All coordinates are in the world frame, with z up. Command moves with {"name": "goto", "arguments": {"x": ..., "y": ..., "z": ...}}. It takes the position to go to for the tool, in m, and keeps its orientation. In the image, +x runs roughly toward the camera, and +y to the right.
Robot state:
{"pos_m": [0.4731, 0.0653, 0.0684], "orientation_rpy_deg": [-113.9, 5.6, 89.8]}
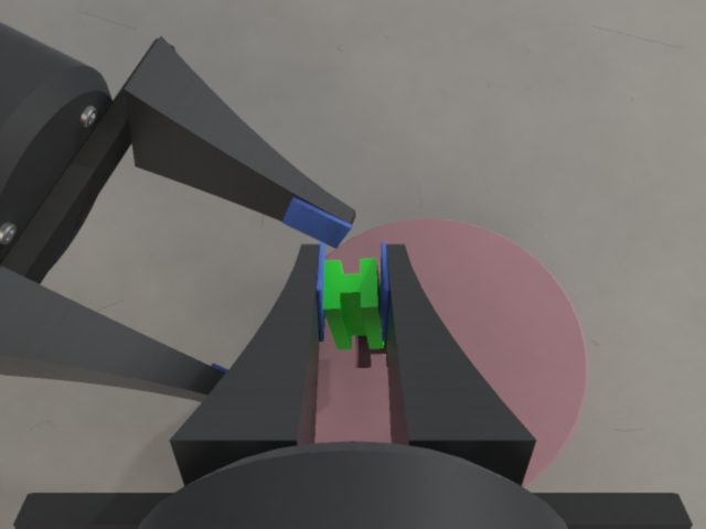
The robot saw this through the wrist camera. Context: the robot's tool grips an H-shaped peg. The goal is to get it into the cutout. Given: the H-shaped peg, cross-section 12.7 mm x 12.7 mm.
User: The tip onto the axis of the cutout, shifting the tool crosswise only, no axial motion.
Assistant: {"name": "goto", "arguments": {"x": 0.4752, "y": 0.0696, "z": 0.0684}}
